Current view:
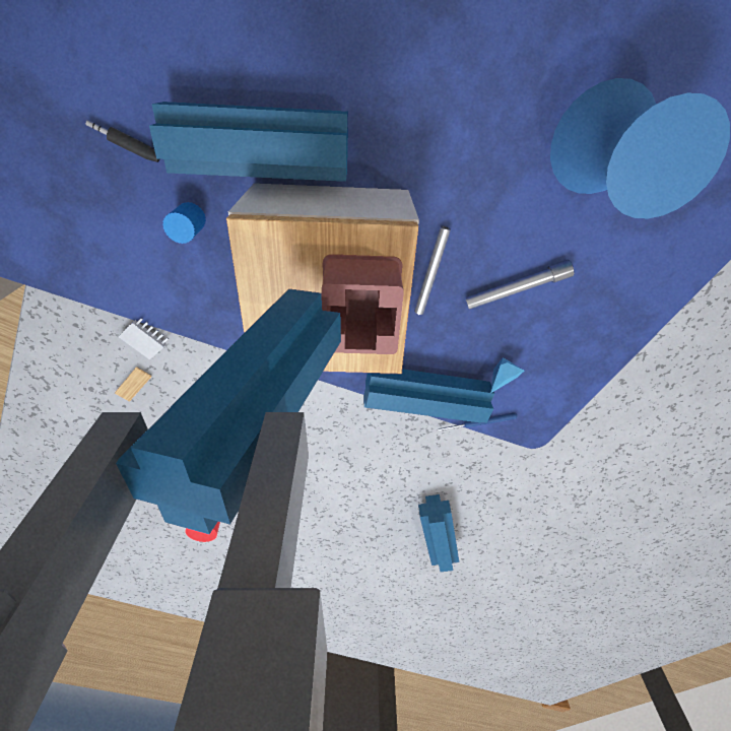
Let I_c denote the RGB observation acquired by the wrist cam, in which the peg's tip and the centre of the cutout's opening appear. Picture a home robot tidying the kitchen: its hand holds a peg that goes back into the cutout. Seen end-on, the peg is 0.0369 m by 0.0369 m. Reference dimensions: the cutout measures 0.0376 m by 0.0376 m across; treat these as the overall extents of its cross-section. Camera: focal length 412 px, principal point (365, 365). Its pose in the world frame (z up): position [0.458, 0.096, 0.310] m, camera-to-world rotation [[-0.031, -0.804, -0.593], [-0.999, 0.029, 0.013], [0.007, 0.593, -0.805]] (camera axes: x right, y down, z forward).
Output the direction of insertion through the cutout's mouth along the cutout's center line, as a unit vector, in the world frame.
[0.00, 0.00, -1.00]
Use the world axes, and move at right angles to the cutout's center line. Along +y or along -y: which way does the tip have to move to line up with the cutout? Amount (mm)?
28 mm -y
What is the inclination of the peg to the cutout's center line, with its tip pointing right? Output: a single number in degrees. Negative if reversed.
+16
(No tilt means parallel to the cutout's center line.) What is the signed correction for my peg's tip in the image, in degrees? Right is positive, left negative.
-16°
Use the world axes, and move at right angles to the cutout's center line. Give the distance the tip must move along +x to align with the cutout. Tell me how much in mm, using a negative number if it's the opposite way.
-4
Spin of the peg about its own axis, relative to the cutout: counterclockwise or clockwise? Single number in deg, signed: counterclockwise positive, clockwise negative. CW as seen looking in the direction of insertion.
+2
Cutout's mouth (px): (361, 321)
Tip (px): (307, 322)
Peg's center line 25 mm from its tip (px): (288, 347)
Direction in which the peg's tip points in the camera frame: [0.26, -0.56, 0.79]
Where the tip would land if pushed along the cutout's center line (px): (308, 316)
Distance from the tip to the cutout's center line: 29 mm
